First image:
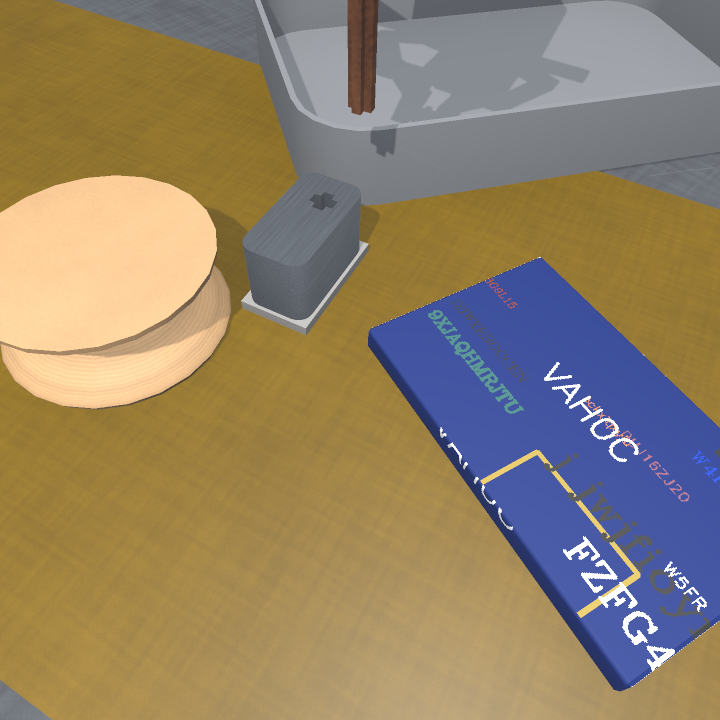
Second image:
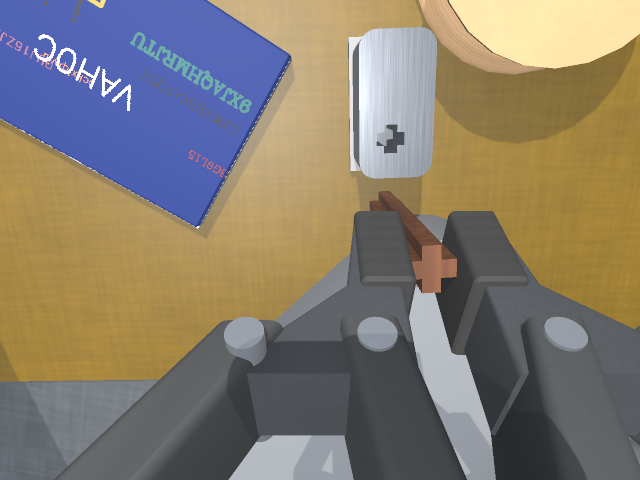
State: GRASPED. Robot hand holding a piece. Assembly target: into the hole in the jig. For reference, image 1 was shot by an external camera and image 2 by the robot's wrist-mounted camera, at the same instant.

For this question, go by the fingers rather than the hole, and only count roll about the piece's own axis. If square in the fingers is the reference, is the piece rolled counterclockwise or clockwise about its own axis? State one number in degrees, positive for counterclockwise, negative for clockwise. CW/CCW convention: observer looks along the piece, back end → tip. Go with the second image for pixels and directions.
4

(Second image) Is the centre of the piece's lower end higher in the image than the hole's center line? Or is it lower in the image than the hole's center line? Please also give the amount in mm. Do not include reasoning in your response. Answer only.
Lower, 15 mm

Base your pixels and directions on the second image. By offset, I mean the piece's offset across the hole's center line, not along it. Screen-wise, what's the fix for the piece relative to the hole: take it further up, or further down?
Take it further up on the screen.

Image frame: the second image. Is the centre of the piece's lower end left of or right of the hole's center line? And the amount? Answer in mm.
Left, 5 mm

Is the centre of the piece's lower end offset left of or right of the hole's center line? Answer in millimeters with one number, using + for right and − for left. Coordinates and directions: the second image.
-5

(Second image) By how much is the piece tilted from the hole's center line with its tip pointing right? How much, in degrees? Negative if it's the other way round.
0

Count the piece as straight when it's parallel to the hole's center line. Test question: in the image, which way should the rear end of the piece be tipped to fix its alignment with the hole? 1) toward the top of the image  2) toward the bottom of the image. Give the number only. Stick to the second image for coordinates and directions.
2

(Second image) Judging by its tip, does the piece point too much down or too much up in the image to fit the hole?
down
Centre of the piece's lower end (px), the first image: (361, 107)
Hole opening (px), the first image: (323, 201)
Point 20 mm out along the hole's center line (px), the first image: (321, 148)
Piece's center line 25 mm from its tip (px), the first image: (362, 24)
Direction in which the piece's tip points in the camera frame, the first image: [-0.01, 0.57, 0.82]
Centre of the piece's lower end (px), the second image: (384, 205)
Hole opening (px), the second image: (390, 139)
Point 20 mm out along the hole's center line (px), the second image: (402, 145)
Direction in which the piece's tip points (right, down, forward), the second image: [0.00, -0.27, 0.96]
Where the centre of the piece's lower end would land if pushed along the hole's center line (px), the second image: (371, 185)
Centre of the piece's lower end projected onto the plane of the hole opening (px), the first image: (359, 182)

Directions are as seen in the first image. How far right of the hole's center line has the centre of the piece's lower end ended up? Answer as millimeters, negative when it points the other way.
12
